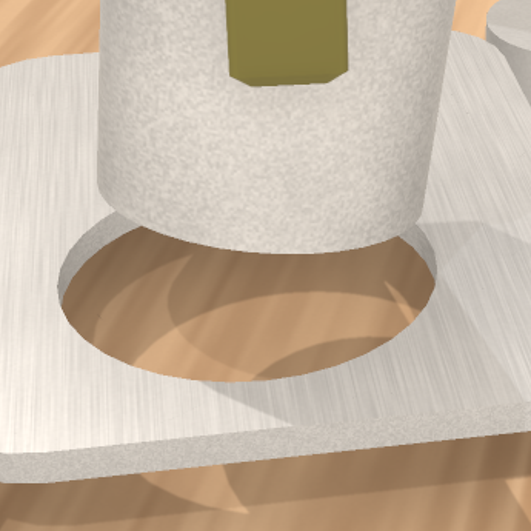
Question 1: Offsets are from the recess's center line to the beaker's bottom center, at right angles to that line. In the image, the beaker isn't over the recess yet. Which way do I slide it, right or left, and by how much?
Left, 3 mm
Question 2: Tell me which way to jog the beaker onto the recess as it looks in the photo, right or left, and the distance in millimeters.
Left, 3 millimeters
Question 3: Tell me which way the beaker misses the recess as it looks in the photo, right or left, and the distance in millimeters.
Right, 3 millimeters
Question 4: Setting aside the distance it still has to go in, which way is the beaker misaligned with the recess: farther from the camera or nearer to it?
Nearer
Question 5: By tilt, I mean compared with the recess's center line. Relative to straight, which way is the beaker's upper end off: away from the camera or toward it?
Its upper end is off away from the camera.
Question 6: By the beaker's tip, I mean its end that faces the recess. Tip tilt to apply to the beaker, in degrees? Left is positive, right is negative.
-7°
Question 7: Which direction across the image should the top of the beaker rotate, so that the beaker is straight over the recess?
Left
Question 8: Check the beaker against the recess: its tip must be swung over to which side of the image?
Right
